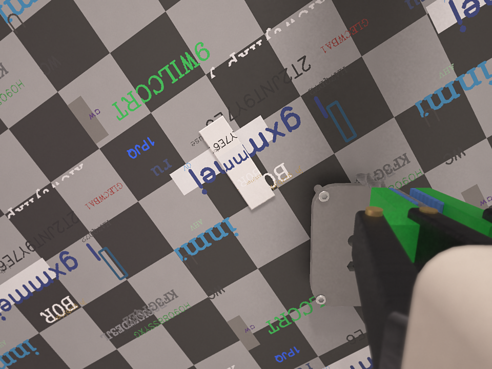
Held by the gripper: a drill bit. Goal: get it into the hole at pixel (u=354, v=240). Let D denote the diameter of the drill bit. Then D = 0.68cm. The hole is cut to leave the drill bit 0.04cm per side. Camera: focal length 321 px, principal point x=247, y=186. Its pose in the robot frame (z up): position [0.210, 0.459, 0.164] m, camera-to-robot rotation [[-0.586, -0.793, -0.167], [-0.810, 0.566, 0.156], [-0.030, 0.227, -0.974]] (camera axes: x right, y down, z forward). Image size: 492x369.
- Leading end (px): x=361, y=176
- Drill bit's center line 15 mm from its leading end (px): x=372, y=183
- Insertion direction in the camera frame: [0.03, -0.23, 0.97]
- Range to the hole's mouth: 19.4 cm
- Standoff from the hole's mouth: 5.5 mm
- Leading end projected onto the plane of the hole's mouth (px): x=358, y=174
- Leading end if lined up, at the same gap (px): x=357, y=244
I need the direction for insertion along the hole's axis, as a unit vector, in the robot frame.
[0.00, 0.00, -1.00]
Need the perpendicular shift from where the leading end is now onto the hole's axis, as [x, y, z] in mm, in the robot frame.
[-31.5, 22.0, 0.0]
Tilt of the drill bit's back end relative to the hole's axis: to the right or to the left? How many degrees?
2 degrees right
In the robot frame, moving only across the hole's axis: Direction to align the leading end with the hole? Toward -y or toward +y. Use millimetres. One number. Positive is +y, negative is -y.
22.0
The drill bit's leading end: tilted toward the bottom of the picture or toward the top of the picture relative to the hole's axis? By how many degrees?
1 degree up
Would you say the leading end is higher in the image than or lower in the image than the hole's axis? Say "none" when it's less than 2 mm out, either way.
Higher
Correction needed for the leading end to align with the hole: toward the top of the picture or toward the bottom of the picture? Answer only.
Down
